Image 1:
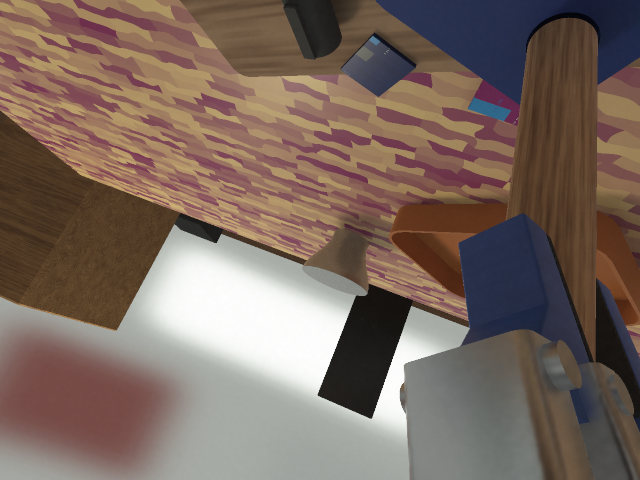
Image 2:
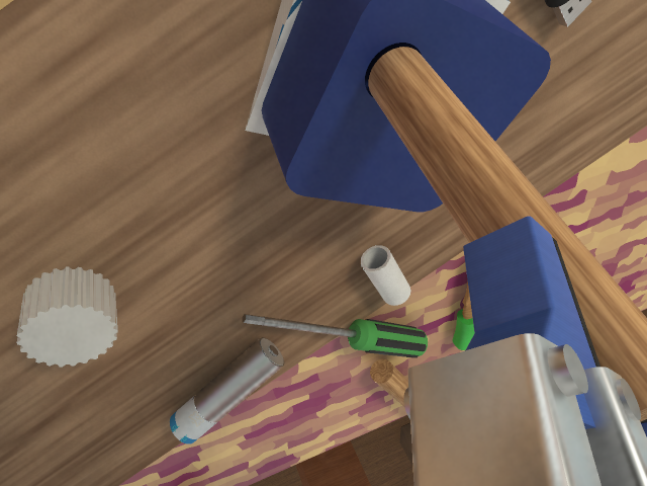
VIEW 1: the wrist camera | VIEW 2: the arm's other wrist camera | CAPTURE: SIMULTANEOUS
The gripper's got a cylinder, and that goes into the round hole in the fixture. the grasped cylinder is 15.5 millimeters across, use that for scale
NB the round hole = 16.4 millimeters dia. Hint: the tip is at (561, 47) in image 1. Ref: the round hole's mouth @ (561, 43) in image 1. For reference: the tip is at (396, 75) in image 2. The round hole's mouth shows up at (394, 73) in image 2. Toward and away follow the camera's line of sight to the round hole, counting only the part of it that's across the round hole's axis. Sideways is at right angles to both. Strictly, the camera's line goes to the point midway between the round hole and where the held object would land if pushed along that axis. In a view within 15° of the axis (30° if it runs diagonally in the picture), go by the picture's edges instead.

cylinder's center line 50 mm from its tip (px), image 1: (550, 206)
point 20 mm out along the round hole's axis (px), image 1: (557, 97)
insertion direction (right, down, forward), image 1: [0.30, -0.83, 0.47]
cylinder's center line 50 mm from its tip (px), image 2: (496, 209)
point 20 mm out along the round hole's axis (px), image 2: (426, 117)
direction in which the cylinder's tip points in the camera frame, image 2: [-0.30, -0.75, 0.60]
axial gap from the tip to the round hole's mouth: 1.4 mm
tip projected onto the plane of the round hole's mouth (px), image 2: (394, 73)
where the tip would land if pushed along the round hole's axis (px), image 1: (561, 43)
